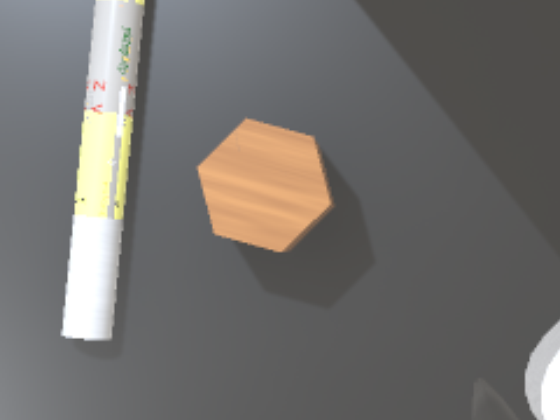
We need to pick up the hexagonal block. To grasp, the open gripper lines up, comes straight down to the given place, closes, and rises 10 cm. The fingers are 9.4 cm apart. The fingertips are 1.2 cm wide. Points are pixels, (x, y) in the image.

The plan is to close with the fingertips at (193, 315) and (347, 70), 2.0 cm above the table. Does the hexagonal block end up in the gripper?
Yes.
